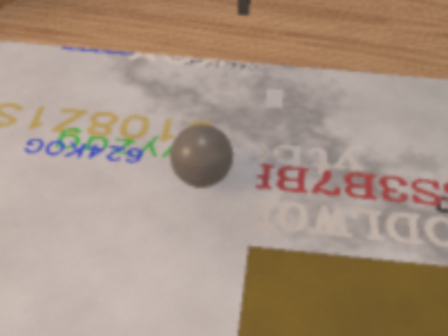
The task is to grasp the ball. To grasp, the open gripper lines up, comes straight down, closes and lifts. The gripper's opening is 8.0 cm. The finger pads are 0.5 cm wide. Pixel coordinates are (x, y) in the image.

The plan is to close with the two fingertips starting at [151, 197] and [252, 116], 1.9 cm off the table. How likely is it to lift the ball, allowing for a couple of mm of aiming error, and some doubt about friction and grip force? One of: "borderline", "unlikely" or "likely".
borderline
